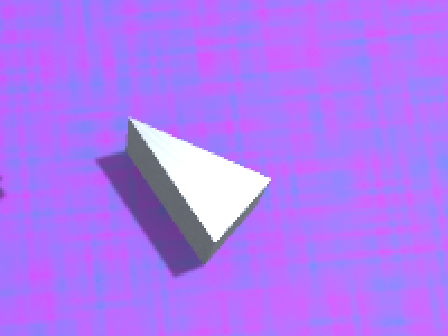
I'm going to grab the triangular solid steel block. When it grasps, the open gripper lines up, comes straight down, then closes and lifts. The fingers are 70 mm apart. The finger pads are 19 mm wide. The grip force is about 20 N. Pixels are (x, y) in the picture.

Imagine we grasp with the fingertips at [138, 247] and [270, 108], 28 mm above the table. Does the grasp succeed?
Yes
